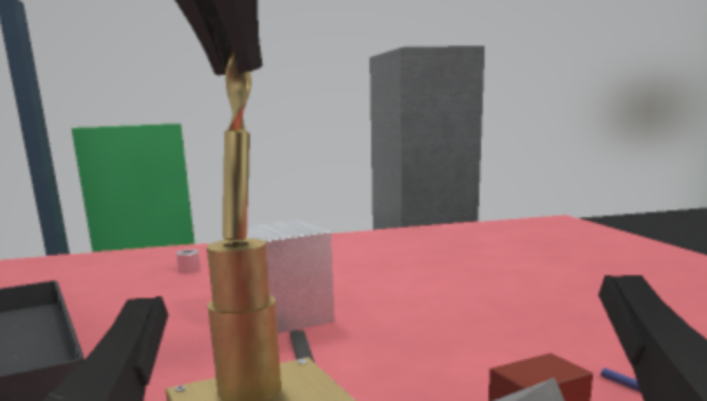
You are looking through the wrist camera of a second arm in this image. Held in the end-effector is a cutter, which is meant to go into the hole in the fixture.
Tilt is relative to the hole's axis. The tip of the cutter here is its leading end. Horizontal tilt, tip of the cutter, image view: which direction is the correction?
Right
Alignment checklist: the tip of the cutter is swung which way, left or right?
left
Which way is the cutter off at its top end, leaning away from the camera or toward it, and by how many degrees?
Away from the camera, 5°
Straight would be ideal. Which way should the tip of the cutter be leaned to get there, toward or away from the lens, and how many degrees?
Away from the lens, 5°
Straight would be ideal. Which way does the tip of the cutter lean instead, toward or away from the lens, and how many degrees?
Toward the lens, 5°
